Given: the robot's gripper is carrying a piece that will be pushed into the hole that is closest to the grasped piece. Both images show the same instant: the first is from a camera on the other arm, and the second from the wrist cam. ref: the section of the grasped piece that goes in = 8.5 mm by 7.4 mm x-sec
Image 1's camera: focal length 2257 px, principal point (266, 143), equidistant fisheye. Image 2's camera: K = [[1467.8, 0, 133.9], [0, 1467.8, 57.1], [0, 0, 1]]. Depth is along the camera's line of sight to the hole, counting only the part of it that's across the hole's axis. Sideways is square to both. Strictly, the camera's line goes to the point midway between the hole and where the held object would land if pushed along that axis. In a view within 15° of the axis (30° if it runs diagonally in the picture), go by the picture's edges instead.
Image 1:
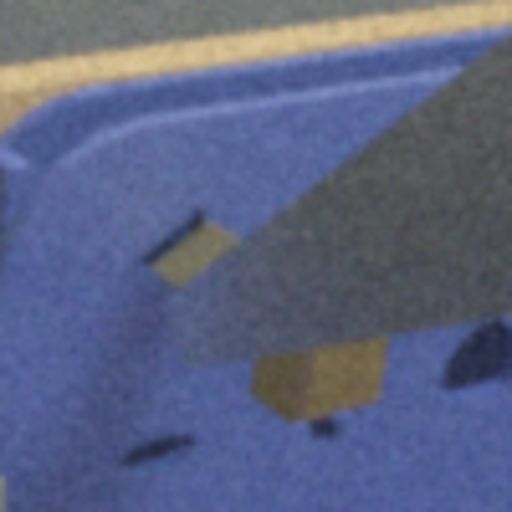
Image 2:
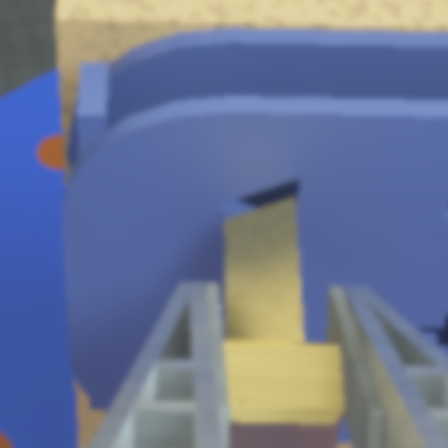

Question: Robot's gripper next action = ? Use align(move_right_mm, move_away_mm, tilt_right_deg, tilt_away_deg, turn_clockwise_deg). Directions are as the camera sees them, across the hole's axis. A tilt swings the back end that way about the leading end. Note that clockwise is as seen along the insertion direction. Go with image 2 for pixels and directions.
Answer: align(-0.1, 0.0, 0, 0, 0)
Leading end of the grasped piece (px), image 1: (188, 260)
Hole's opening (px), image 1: (178, 254)
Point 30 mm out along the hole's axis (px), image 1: (354, 369)
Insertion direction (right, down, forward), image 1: [-0.60, -0.34, 0.72]
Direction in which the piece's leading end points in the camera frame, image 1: [-0.60, -0.34, 0.72]
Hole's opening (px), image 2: (268, 208)
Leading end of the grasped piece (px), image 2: (269, 220)
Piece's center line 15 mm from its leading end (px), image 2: (274, 337)
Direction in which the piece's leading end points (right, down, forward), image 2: [0.03, -0.72, 0.69]
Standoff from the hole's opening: 2 mm
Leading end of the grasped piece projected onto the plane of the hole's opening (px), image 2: (269, 207)
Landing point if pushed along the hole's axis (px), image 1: (178, 254)
